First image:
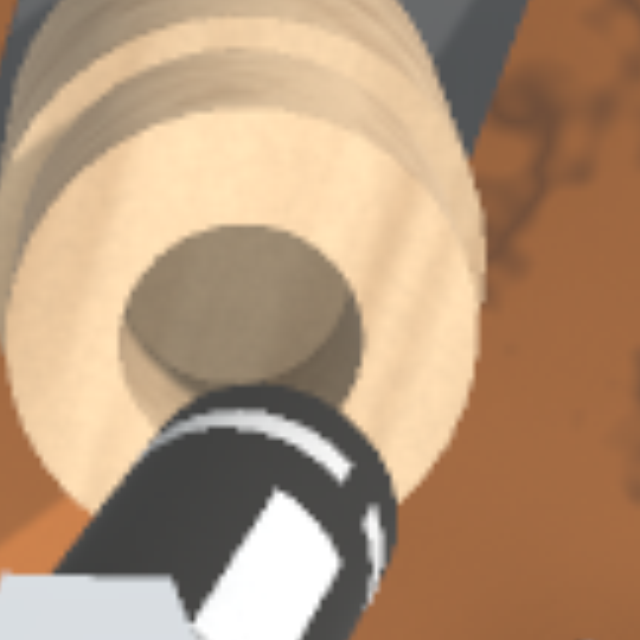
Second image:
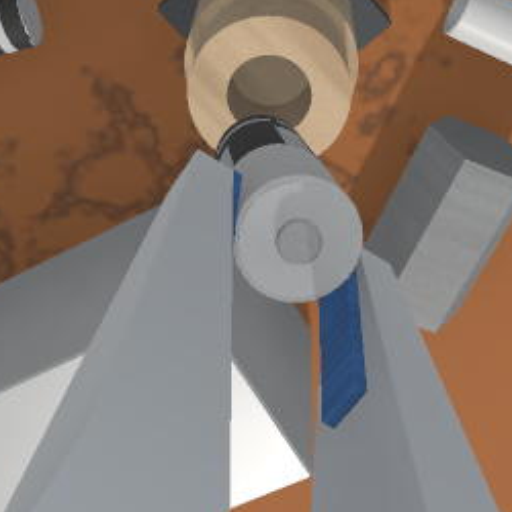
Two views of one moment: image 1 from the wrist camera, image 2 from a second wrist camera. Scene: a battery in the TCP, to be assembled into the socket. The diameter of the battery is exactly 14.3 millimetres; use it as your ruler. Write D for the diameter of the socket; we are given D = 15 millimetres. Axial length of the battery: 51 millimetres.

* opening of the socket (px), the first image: (240, 344)
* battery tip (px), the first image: (267, 508)
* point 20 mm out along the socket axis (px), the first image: (250, 458)
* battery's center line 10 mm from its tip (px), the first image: (220, 583)
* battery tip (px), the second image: (260, 160)
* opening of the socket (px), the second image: (269, 95)
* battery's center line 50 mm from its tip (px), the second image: (298, 240)
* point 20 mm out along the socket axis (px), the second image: (266, 140)
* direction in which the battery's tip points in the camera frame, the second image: [-0.09, -0.23, 0.97]
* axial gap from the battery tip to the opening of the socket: 26.6 mm
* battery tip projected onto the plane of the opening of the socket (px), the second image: (265, 98)
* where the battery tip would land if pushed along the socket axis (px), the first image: (253, 349)

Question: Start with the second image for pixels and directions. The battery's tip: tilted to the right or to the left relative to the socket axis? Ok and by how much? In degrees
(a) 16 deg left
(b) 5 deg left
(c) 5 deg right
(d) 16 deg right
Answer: b

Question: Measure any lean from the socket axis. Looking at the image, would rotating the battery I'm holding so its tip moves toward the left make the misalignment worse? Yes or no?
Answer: Yes

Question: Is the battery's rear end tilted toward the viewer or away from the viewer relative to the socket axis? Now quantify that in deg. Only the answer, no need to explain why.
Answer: toward, 15 deg

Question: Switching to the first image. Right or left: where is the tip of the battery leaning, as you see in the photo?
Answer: right

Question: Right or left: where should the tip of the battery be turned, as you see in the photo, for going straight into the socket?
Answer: left
